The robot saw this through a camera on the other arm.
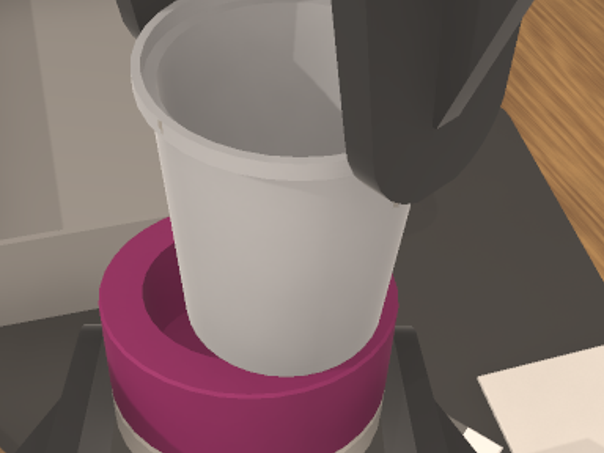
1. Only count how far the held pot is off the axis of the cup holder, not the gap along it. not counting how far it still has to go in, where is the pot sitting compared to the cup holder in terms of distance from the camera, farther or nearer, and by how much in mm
nearer, 4.6 mm

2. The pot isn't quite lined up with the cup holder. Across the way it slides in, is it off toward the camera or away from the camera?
toward

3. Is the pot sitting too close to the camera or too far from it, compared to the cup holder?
Too close

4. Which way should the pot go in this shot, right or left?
It should go left.

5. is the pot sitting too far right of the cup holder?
yes

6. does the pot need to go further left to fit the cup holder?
yes

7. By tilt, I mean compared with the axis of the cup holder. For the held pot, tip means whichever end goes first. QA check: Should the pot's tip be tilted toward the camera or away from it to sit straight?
The tip should be tilted 7° toward the camera.

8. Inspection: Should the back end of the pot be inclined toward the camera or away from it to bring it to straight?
The back end should be inclined 7° away from the camera.
